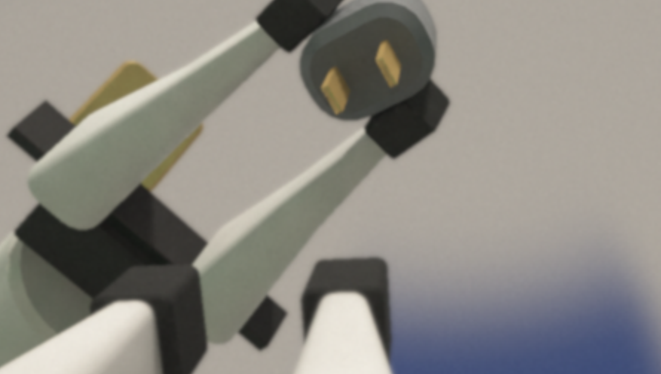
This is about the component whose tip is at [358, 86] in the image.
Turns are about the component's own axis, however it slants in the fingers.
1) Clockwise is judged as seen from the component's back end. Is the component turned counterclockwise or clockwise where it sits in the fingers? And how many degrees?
15° counterclockwise
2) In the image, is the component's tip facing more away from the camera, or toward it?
toward
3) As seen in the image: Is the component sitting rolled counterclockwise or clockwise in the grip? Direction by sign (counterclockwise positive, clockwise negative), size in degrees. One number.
-15
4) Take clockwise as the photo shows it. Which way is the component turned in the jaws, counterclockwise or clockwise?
clockwise
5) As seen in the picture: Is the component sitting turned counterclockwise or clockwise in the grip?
clockwise
